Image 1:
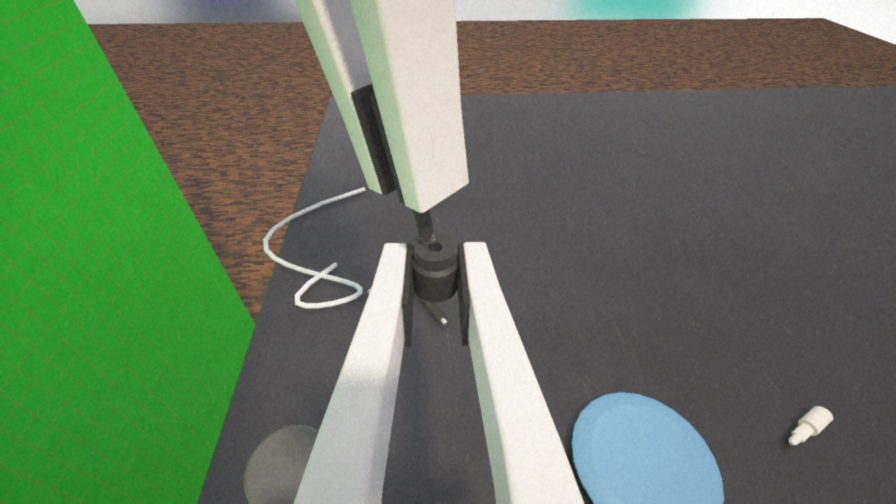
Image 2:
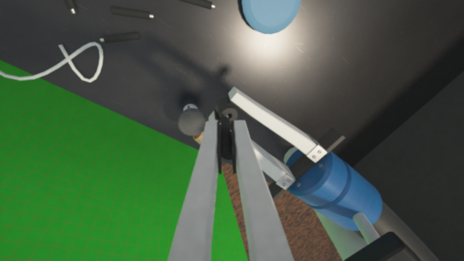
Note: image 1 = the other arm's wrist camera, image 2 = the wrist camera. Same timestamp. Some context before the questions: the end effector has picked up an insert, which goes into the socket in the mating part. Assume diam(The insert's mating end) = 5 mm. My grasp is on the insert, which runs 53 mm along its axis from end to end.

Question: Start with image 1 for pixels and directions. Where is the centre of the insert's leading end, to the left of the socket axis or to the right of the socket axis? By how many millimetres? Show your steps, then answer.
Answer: Leading end at (428, 240), socket at (435, 247)
Gap along the axis ≈ 0.6 mm
Pushed straight in, it lands at (428, 242)
Its miss has a component of 6.4 px to the left
Scale that way ≈ 2.52 px/mm
Offset = 6.4 / 2.52 = 2.5 mm
=> 2.5 mm left
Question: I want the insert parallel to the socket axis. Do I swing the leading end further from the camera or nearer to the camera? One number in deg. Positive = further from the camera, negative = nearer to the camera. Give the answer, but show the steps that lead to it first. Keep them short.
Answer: If it were straight, the insert would be seen about 49° from end-on
It's seen about 54° from end-on
Its rear end leans 54 - 49 = 5° further from the camera, so its leading end points nearer to the camera
=> 5
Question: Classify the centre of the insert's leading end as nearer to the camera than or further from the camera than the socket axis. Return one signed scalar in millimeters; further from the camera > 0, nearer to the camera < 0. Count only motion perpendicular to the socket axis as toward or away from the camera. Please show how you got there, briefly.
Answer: Image 1: leading end at (428, 240), socket at (435, 247)
Image 2: leading end at (225, 116), socket at (229, 115)
Let g be the gap along the axis, d the offset away from image 1's camera, and s the offset to the right in image 1
s ≈ -2.5 mm
In image 1 it looks 2.5 mm out along the axis: 0.74 g + 0.67 d + 0.01 s = 2.5
In image 2 it looks -1.0 mm out along the axis: 0.5 g - 0.76 d - 0.42 s = -1.0
Solving: g = 0.6 mm, d = 3.1 mm
=> 3.1
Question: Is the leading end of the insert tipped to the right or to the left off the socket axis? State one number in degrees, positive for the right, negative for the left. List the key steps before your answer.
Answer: Leading end at (428, 240)
10 mm back along its center line: (423, 220)
If it were straight, that would be at (428, 221)
The difference has a component of 4.6 px to the left
At about 2.61 px/mm, that's 4.6 / 2.61 = 1.8 mm
Its rear end leans asin(1.8 / 10) = 10° that way, so its leading end points to the right
=> 10
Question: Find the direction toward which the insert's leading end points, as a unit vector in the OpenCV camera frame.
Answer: [0.17, 0.77, 0.62]
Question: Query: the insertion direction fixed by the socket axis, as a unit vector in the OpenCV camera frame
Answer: [-0.01, 0.73, 0.68]
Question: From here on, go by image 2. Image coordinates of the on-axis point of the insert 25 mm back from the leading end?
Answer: (225, 132)
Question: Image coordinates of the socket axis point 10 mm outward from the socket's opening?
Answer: (231, 121)
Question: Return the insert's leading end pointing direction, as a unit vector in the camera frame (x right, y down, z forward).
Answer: [-0.04, -0.60, 0.80]
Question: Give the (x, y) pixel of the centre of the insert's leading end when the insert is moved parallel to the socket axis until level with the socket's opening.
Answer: (225, 116)
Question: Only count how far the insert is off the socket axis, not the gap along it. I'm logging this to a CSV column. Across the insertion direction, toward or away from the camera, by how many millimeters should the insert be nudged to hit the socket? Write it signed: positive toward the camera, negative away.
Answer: -1.4
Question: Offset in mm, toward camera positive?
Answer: 1.4 mm
